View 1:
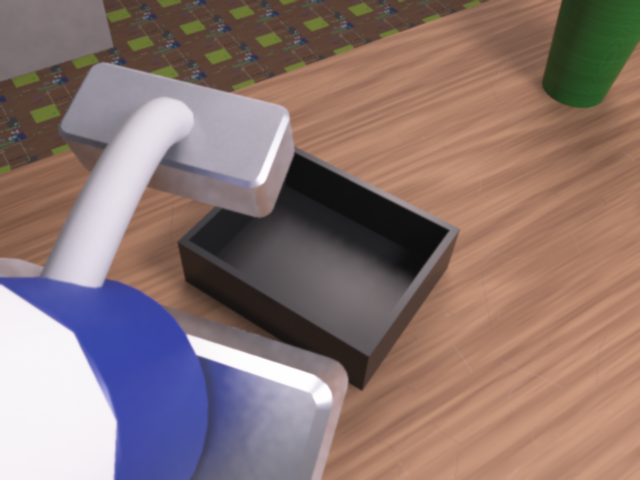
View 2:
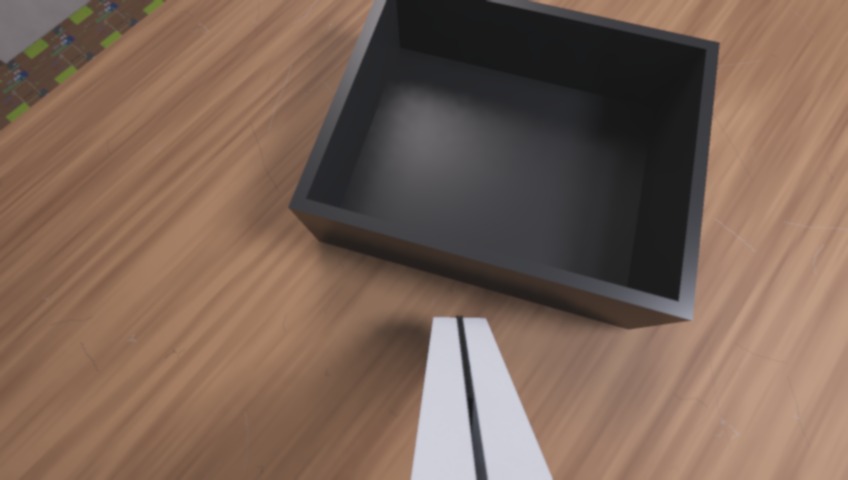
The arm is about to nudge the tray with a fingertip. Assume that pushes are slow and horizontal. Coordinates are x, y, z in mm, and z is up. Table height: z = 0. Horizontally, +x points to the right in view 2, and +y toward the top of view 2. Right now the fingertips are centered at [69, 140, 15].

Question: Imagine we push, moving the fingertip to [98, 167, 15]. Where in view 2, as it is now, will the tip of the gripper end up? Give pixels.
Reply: [543, 248]

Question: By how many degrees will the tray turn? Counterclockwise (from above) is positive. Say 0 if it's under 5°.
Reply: 14

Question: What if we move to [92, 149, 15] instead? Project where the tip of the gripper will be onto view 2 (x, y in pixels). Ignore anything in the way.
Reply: [530, 302]
